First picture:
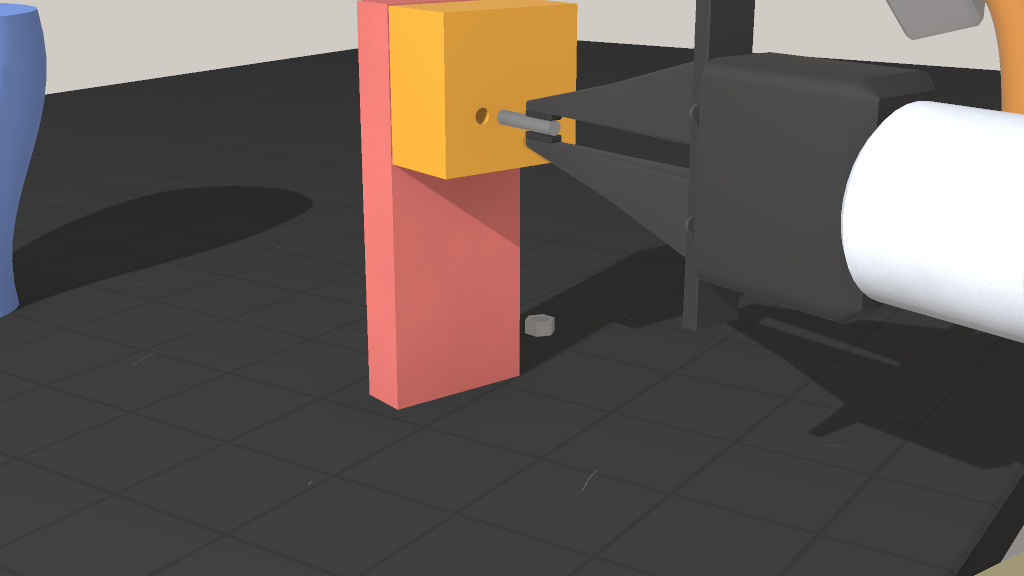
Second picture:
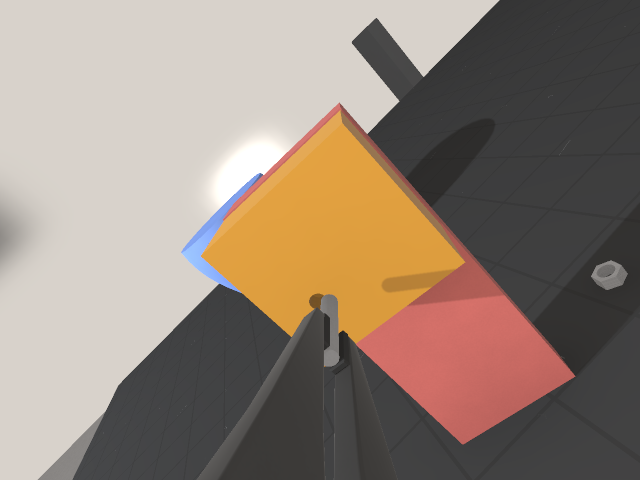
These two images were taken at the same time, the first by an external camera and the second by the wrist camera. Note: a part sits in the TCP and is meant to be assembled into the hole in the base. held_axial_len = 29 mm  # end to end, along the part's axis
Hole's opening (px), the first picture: (482, 116)
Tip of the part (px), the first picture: (502, 117)
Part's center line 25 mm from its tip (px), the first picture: (546, 126)
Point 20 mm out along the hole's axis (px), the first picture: (516, 123)
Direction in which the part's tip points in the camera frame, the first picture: [-0.62, -0.23, 0.75]
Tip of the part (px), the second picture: (329, 301)
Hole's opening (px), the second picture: (318, 301)
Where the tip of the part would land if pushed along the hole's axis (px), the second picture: (329, 293)
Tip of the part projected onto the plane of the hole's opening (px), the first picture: (493, 115)

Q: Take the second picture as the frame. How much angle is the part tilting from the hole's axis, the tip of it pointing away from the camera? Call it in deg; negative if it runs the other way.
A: 0

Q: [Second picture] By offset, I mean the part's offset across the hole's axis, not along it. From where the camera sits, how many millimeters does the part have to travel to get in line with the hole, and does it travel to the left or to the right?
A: 3.7 mm, to the left

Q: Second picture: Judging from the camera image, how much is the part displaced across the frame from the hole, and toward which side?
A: 3.7 mm toward the right

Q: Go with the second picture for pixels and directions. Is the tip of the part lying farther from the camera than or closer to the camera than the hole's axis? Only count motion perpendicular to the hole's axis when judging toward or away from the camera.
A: Closer

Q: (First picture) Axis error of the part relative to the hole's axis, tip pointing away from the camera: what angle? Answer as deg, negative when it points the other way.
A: 0
